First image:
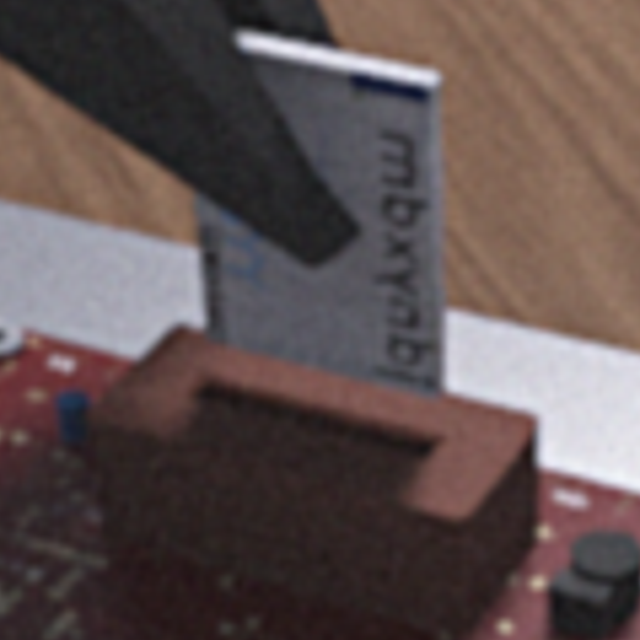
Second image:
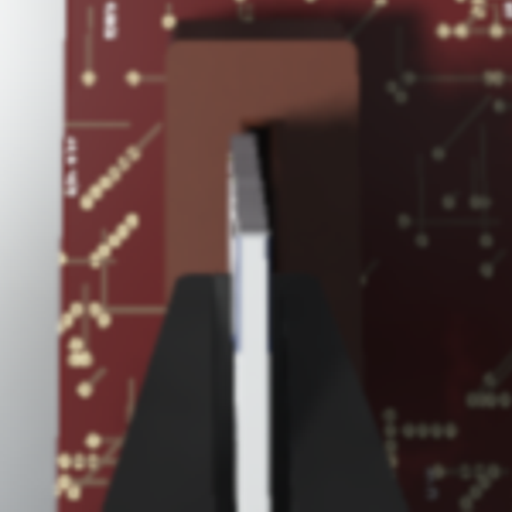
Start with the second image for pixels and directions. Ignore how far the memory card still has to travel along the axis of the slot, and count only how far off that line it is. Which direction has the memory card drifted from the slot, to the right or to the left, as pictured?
It has drifted to the left.

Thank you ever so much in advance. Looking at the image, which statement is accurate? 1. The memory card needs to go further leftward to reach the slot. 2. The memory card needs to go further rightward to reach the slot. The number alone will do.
2

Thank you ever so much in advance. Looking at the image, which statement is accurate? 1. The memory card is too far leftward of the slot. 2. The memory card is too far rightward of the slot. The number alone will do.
1

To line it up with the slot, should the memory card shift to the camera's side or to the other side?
the other side

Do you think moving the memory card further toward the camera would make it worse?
Yes

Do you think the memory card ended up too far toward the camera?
Yes
